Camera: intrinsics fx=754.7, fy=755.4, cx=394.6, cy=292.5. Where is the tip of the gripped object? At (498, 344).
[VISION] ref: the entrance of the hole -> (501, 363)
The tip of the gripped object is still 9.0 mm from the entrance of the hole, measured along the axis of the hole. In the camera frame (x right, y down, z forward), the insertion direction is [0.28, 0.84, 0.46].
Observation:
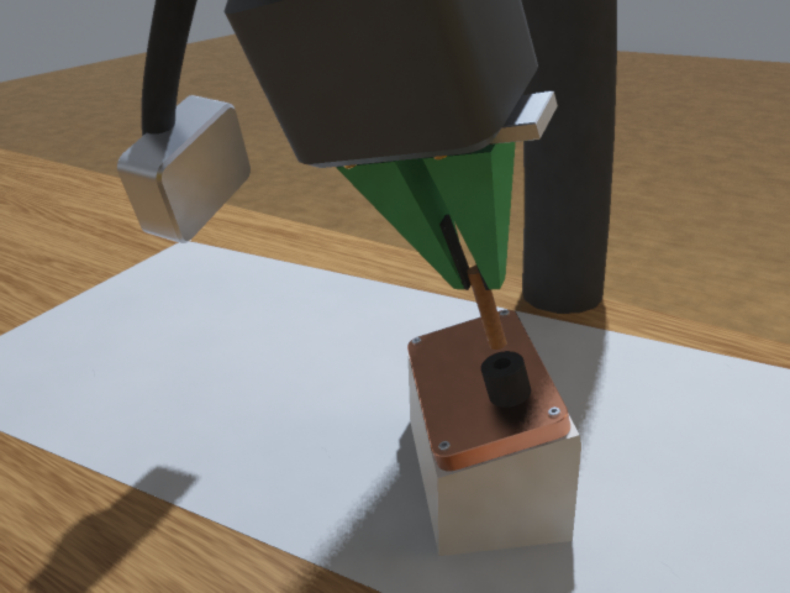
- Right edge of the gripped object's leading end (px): (506, 342)
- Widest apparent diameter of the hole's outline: 18 px
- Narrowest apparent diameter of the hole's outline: 10 px
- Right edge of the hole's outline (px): (510, 361)
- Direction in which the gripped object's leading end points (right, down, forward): [0.30, 0.83, 0.47]
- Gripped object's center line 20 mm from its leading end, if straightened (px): (487, 303)
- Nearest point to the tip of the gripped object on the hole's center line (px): (497, 346)
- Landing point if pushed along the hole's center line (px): (502, 361)
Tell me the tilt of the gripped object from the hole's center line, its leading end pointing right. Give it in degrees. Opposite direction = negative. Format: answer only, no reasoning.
0.9
